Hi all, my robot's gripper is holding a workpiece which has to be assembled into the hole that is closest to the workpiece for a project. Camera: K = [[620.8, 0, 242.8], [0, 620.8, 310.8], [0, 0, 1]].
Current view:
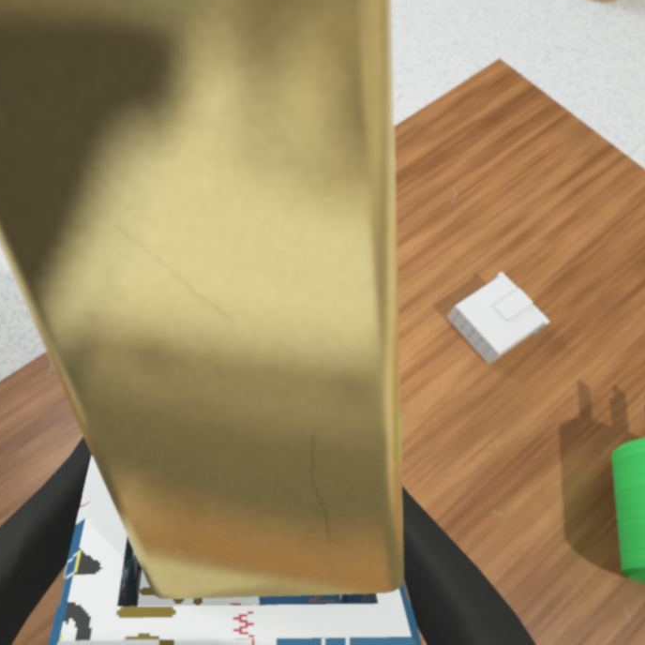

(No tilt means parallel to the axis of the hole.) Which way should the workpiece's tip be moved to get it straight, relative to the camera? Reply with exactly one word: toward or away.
toward
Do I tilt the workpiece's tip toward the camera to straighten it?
Yes.
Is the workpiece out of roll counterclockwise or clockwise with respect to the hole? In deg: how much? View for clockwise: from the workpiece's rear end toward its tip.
clockwise, 5.6 degrees
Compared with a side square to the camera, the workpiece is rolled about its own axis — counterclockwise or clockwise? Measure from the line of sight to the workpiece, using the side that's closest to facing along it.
clockwise
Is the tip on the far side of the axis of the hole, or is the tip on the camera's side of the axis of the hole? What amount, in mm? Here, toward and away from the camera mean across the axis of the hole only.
camera's side, 0.8 mm
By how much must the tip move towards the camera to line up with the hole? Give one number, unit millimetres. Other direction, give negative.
-0.8
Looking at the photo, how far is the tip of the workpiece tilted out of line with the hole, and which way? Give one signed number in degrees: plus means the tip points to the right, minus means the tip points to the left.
11.1°
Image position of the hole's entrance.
(244, 499)
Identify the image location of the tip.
(275, 489)
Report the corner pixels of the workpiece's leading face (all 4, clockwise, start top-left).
(183, 417), (376, 403), (407, 592), (147, 599)
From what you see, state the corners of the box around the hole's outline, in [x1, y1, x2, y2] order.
[116, 420, 378, 606]
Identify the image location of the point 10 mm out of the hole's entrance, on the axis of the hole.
(247, 448)
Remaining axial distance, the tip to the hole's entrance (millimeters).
3.5 mm
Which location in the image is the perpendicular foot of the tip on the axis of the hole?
(245, 482)
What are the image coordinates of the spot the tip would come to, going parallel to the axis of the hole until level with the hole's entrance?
(274, 506)
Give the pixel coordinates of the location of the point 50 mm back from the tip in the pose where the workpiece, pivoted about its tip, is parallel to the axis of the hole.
(312, 113)
